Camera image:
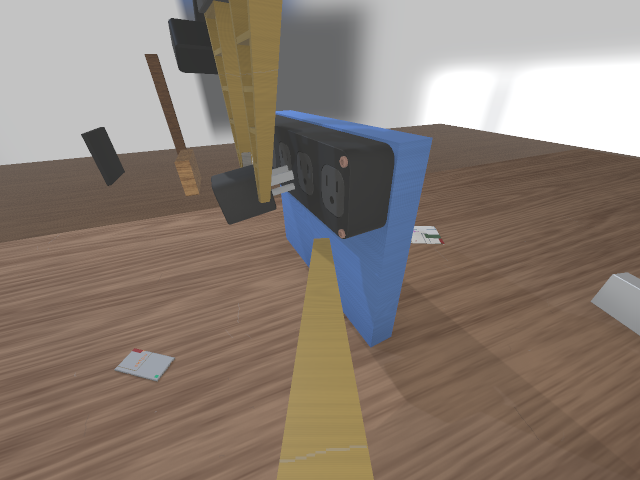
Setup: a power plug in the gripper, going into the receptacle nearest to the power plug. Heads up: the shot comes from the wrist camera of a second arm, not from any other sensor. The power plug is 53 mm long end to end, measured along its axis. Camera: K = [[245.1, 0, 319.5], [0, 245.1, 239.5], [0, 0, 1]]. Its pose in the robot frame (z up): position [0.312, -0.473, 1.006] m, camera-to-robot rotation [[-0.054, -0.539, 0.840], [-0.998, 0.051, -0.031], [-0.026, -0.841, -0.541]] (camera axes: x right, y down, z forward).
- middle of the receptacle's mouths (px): (304, 173)
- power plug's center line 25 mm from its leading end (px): (259, 188)
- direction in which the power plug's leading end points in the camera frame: [0.92, -0.34, 0.21]
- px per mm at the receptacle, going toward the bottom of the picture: 1.4
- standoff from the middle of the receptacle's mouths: 10.4 mm
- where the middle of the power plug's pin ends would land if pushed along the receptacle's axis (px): (305, 176)
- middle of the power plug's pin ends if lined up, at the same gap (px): (291, 176)

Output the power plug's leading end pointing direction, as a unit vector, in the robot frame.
[0.31, -0.94, 0.15]

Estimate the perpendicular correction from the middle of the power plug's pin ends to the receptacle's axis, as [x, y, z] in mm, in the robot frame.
[0.9, 0.4, 1.4]

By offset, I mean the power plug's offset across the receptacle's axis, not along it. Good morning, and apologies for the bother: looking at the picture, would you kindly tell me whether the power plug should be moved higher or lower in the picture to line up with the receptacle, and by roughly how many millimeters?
Higher, by 1.6 mm

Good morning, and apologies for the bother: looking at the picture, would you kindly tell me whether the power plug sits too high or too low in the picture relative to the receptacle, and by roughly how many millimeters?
Too low, by 1.6 mm

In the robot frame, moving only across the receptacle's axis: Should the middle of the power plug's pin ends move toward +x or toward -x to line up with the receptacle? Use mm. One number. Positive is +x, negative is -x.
+0.9

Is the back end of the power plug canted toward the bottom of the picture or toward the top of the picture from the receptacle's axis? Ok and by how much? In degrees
6° down

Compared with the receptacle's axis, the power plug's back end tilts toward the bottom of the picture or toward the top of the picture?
down

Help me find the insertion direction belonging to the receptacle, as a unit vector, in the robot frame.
[0.41, -0.91, 0.00]

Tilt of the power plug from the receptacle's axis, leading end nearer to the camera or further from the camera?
nearer
